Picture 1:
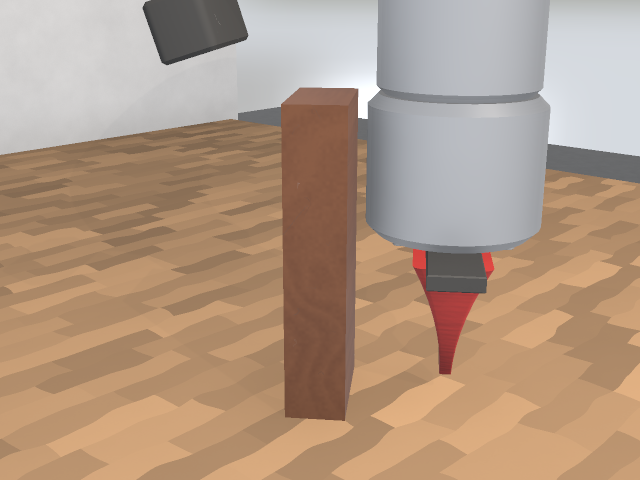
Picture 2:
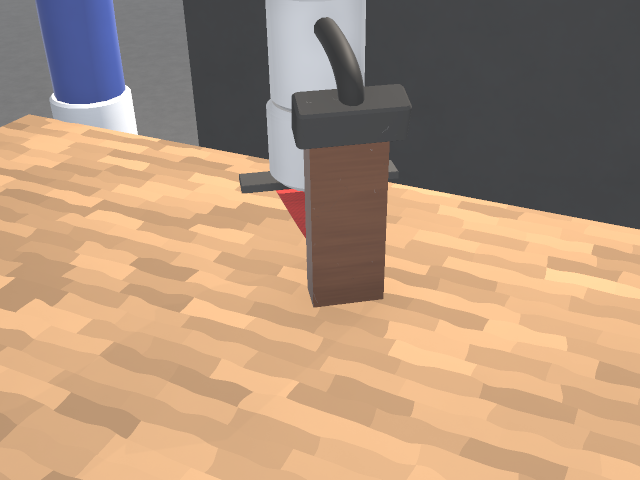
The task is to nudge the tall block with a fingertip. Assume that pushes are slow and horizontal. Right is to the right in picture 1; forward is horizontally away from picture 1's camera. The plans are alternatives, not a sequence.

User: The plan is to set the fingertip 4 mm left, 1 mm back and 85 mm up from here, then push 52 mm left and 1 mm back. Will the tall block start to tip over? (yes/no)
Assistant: yes

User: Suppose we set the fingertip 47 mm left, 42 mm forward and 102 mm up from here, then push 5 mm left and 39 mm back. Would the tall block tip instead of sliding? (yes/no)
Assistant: yes
